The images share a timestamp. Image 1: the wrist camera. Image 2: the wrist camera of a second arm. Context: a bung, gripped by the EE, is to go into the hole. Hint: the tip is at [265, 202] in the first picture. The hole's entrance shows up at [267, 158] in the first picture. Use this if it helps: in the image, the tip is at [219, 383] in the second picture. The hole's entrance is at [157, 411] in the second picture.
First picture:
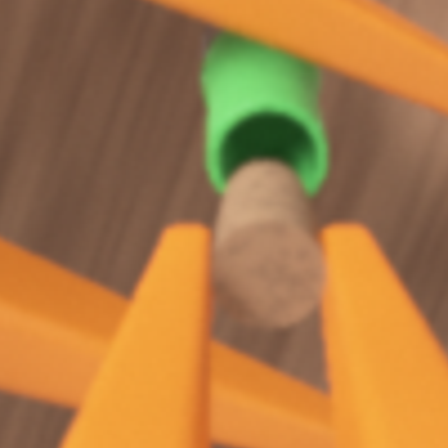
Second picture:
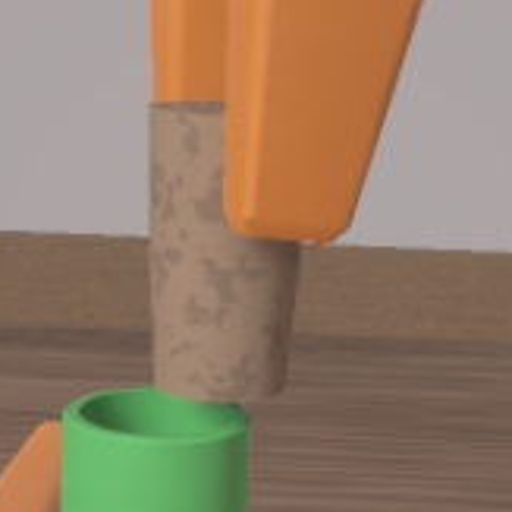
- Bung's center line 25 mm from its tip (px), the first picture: [268, 269]
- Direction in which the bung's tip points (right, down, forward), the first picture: [0.01, -0.30, 0.95]
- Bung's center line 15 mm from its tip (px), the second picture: [226, 233]
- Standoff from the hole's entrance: 2.6 mm
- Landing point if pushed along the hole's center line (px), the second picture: [218, 409]
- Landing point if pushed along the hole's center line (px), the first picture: [265, 196]
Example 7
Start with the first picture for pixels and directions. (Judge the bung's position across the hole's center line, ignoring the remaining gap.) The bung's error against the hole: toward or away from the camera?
Away
